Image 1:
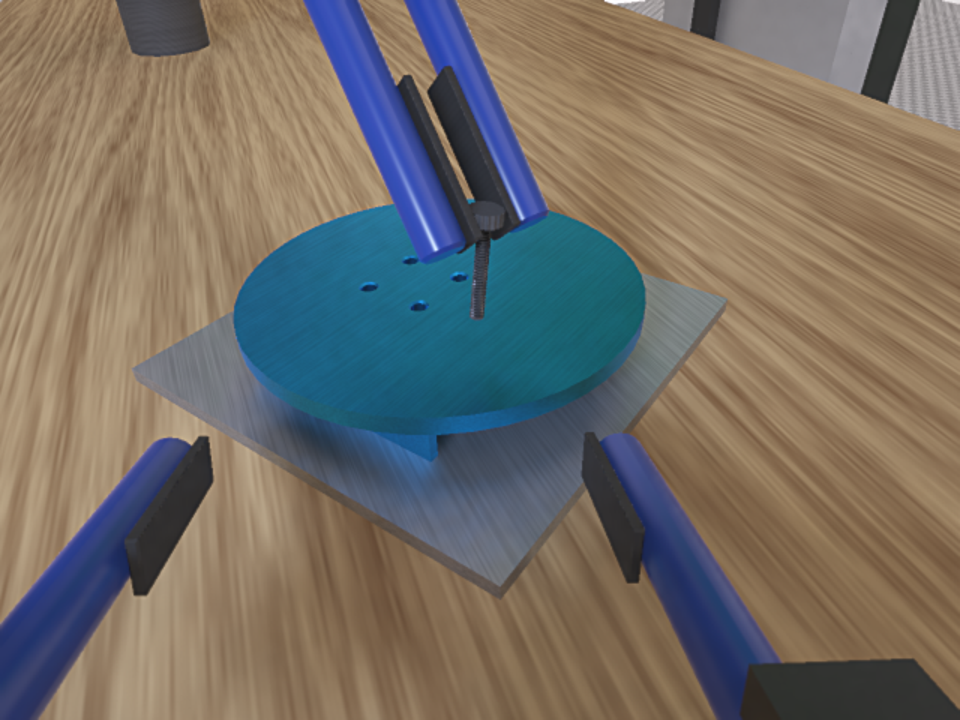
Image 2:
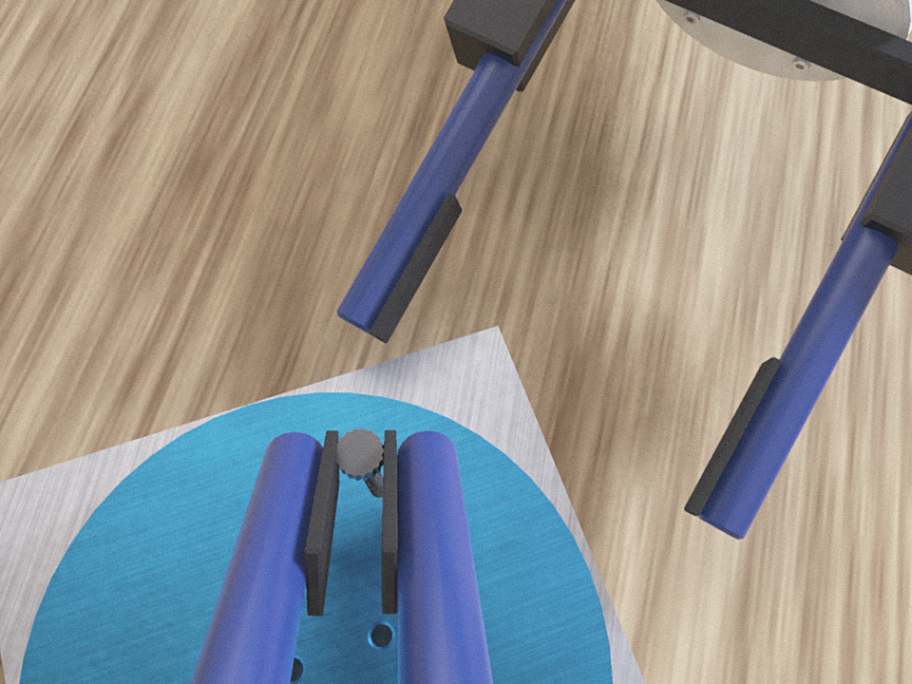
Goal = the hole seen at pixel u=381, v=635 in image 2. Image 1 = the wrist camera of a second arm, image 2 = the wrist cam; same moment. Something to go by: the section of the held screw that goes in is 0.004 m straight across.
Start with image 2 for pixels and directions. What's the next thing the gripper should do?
Swing the held screw's tail end 6.2° right, pivoting on its tip. Move the held screw 1.3 mm right and 30.7 mm toward the bottom of the picture. Then guide it straight in.
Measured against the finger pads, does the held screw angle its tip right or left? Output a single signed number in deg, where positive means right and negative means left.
6.1
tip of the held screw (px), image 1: (476, 316)
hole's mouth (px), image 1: (418, 305)
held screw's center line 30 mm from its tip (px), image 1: (485, 213)
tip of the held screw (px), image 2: (379, 489)
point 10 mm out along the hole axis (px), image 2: (380, 633)
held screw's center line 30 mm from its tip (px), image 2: (359, 453)
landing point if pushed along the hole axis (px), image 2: (380, 500)
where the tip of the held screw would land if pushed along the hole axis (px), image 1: (478, 351)
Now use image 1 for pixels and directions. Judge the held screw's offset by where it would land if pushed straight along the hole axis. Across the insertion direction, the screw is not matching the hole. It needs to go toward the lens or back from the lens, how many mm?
Back from the lens, 25.9 mm.
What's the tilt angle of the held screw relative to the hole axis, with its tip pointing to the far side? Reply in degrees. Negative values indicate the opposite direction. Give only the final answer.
-1.8
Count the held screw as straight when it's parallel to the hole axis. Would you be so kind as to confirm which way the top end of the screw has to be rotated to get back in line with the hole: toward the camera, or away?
Toward
